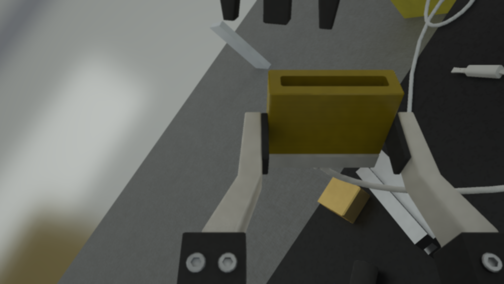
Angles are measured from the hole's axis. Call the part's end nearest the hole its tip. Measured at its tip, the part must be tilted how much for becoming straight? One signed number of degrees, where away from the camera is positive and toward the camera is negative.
+11°

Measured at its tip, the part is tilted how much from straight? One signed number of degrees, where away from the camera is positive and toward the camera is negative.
-11°

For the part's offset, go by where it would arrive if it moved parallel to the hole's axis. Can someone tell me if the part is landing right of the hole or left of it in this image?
It's landing left of it.

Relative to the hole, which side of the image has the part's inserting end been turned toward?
Right

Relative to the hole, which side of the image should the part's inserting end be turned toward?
Left

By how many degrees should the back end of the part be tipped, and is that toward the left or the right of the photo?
2°, toward the right.

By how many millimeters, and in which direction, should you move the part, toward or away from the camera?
4.5 mm away from the camera

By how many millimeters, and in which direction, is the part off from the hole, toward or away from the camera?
4.5 mm toward the camera
